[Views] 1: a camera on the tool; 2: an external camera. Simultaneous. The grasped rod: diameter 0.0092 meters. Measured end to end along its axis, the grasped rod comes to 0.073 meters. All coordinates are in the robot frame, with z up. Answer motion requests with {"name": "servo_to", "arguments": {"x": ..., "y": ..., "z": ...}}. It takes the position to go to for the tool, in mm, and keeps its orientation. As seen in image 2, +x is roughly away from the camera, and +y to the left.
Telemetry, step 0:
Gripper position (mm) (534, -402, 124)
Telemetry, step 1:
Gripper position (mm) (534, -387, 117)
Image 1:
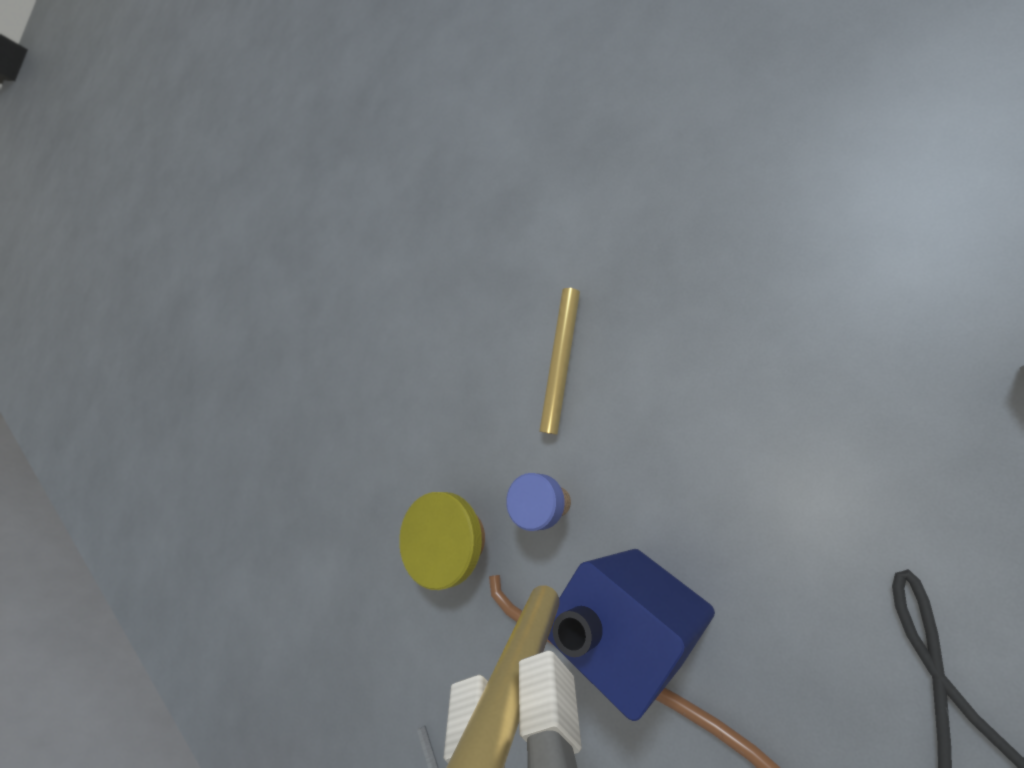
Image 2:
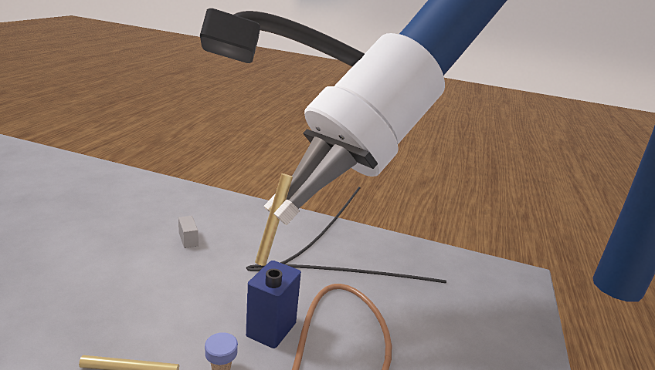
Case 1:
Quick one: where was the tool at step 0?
(534, -402, 124)
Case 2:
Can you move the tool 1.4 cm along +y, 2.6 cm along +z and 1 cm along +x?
{"name": "servo_to", "arguments": {"x": 544, "y": -373, "z": 143}}
